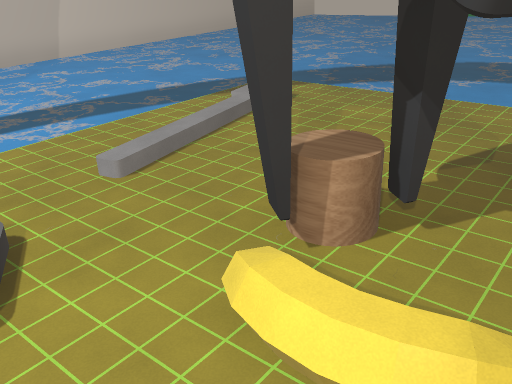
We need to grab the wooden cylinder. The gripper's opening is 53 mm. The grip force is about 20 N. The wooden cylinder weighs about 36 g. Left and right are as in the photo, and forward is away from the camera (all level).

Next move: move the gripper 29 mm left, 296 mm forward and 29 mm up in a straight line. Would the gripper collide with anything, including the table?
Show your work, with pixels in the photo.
Path of the gripper's tip: [341, 204] to [263, 47]
Height above the table: 16 mm to 45 mm
Nothing is in the way.
Answer: No.
